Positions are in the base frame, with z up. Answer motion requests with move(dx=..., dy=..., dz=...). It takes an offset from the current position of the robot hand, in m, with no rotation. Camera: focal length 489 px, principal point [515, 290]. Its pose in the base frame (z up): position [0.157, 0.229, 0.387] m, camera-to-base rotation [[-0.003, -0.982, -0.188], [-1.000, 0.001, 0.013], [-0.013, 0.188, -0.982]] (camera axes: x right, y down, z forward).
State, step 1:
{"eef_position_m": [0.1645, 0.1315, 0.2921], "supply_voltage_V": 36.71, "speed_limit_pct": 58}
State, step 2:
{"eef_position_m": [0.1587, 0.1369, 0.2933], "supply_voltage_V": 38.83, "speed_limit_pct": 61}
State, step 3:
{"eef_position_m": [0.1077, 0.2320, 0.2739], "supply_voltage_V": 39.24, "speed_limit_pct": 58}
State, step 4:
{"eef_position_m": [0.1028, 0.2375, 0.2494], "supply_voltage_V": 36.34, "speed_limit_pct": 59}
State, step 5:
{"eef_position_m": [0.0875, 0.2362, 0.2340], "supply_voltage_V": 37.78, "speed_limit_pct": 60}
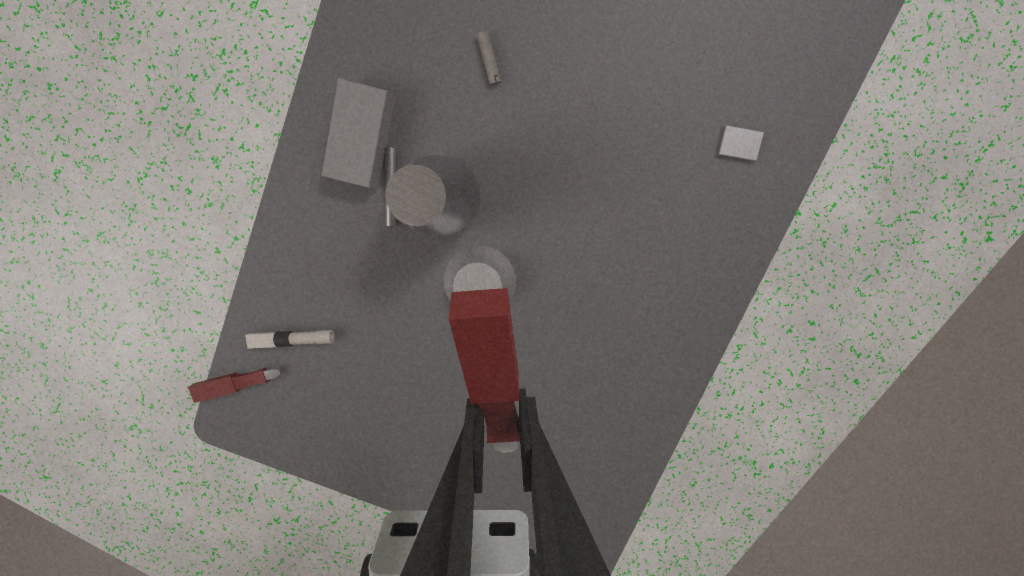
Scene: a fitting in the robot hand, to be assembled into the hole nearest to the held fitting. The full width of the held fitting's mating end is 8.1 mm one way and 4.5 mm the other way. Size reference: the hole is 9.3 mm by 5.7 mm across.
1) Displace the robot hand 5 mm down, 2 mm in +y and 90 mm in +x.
move(dx=0.0900, dy=0.0020, dz=-0.0050)
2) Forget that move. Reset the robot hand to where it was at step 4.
move(dx=0.0153, dy=0.0013, dz=0.0154)
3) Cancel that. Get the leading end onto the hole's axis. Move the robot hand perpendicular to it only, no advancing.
move(dx=-0.0006, dy=0.0022, dz=0.0031)
